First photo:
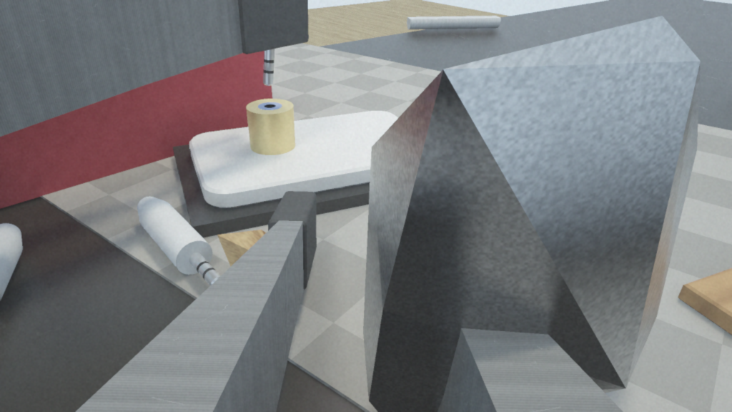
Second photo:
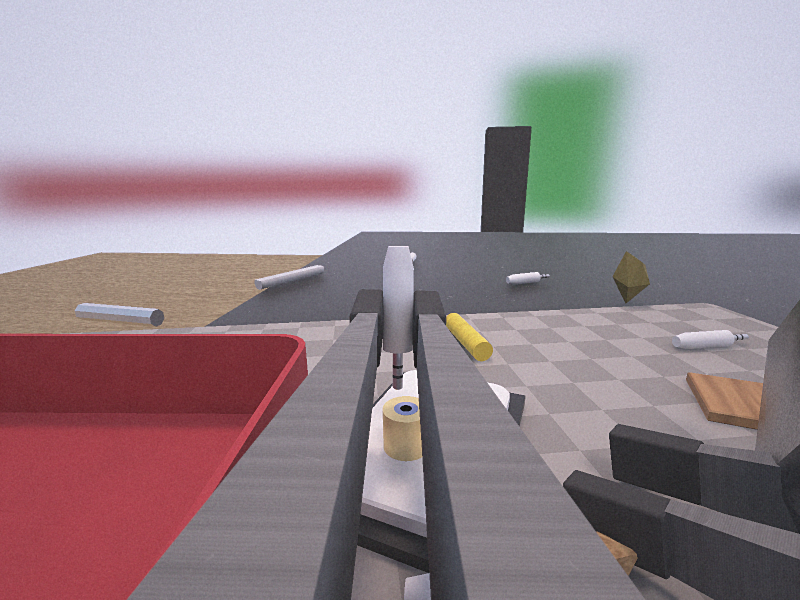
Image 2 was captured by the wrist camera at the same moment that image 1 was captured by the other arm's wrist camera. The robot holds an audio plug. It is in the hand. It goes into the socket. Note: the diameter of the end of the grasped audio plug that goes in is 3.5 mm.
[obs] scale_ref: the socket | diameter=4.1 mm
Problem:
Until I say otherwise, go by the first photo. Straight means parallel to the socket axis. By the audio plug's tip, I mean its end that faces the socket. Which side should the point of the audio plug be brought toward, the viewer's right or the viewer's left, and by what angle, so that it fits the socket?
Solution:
The viewer's right, 7°

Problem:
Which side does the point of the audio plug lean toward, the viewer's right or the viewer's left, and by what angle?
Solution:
The viewer's left, 7°

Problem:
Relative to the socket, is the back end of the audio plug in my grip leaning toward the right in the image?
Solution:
Yes

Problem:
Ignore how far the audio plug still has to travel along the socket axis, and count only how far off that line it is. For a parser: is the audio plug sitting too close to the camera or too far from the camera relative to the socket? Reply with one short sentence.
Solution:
It is too far from the camera.

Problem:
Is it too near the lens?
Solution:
No

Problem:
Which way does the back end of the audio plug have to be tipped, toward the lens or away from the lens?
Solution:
Toward the lens
